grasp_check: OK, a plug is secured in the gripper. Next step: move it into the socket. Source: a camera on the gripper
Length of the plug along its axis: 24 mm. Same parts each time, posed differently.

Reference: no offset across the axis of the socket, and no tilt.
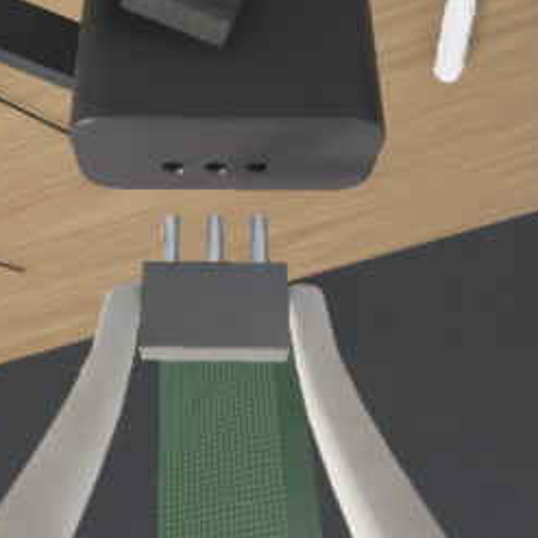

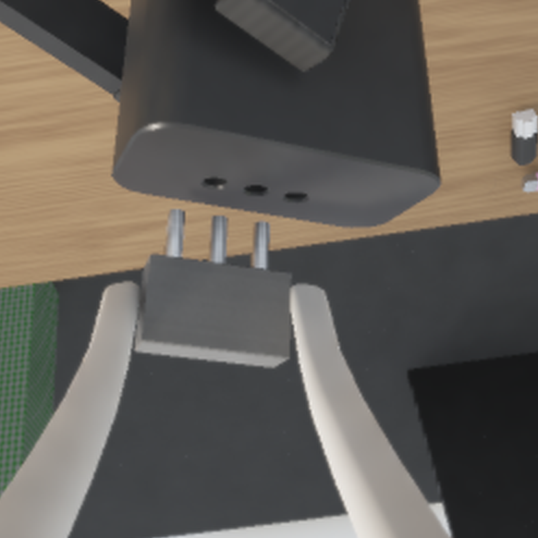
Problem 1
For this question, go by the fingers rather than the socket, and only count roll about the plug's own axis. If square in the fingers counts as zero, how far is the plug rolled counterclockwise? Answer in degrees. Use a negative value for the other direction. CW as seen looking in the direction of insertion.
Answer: -12
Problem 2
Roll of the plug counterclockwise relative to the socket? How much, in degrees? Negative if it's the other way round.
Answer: 7

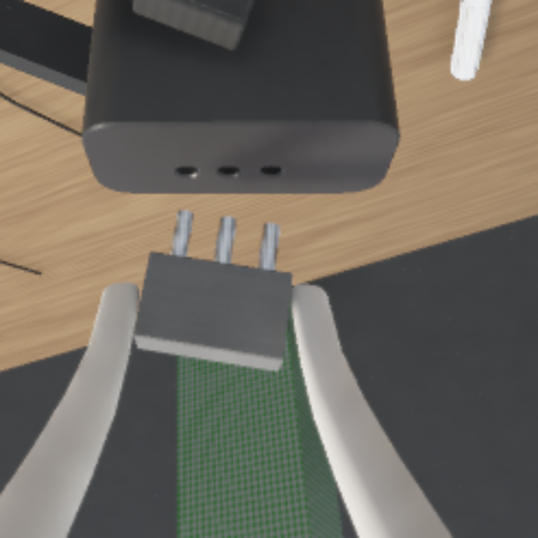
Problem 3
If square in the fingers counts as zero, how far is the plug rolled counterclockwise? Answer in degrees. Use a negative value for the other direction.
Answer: 0
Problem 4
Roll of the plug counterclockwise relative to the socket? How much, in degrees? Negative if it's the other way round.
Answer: -1

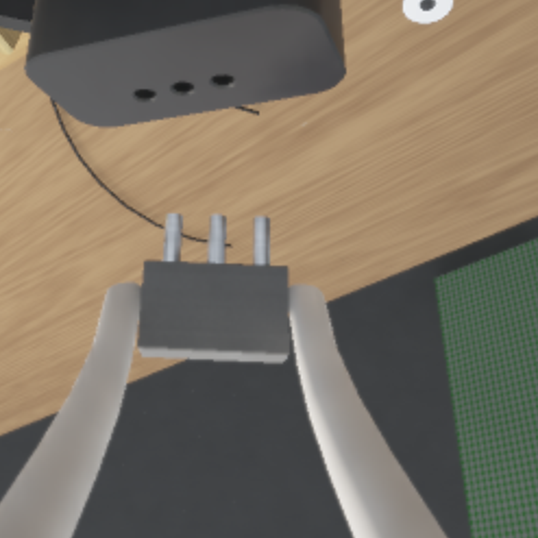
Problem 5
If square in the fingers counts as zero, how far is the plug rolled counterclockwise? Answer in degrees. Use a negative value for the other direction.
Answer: 0
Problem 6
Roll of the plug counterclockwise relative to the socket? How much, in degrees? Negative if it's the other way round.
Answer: -21

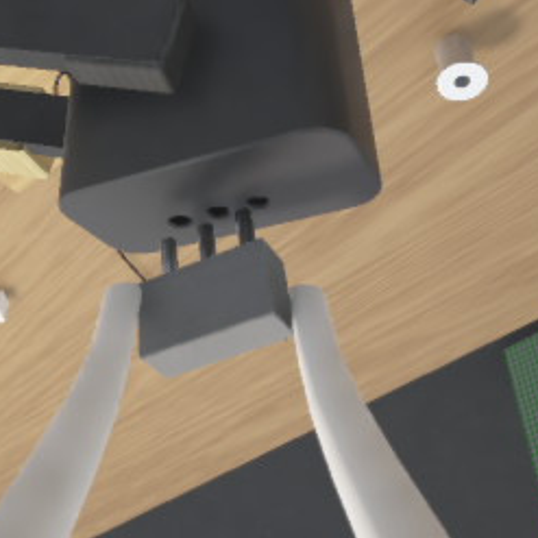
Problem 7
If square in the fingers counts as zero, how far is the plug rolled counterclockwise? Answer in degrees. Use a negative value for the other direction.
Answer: 28
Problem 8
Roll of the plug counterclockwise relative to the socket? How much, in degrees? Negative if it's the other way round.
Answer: 1

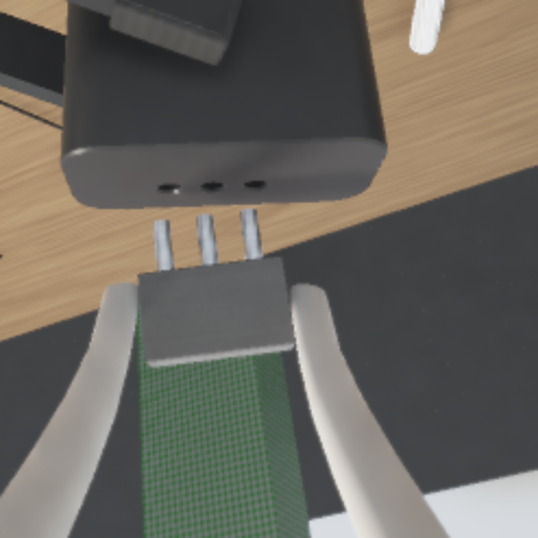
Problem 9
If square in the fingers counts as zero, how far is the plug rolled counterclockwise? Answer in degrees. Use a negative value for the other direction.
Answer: 3
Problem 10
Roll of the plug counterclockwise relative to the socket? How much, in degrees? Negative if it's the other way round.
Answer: 4

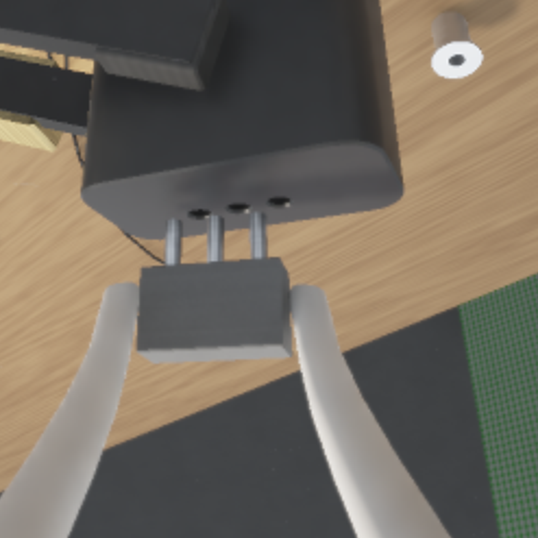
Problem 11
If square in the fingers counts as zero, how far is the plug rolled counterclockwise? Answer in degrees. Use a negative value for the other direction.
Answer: 14
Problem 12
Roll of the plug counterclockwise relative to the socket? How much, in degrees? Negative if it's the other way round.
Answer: -9

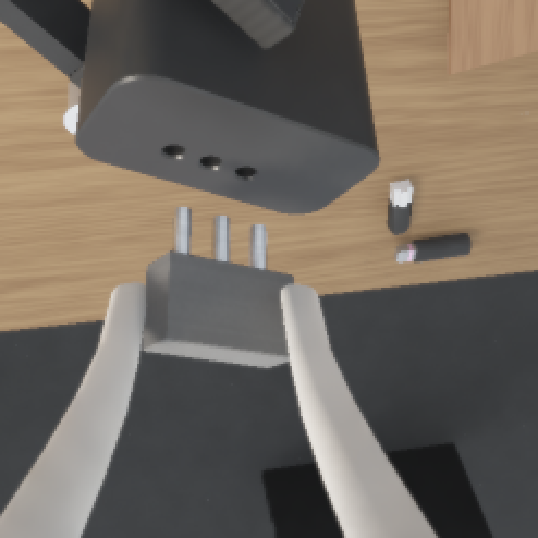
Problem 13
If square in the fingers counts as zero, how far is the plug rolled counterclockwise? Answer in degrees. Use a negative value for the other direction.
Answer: -30
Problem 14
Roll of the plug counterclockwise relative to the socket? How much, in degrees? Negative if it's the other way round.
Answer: -1
